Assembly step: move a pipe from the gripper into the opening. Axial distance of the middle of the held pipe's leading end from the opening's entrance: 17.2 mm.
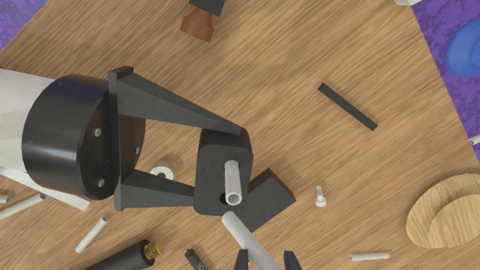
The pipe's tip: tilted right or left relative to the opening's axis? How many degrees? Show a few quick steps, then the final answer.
Tip at [228, 217]
30 mm back along its center line: [260, 257]
If it were straight, that would be at [229, 265]
The difference has a component of 31.1 px right
At about 2.29 px/mm, that's 31.1 / 2.29 = 13.6 mm
Its rear end leans asin(13.6 / 30) = 27° that way, so its tip points left
Answer: 27 degrees left
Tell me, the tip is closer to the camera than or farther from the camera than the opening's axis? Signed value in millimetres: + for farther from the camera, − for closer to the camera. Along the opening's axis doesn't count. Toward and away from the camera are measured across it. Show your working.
Tip at [228, 217], opening at [227, 198]
Gap along the axis ≈ 17.2 mm
Pushed straight in, it lands at [227, 196]
Its miss has a component of 1.8 px closer to the camera
Scale that way ≈ 1.39 px/mm
Offset = 1.8 / 1.39 = 1.3 mm
Answer: -1.3
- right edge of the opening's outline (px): [234, 198]
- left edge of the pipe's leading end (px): [221, 219]
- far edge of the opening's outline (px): [227, 204]
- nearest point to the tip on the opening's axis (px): [227, 219]
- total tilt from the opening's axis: 27 degrees
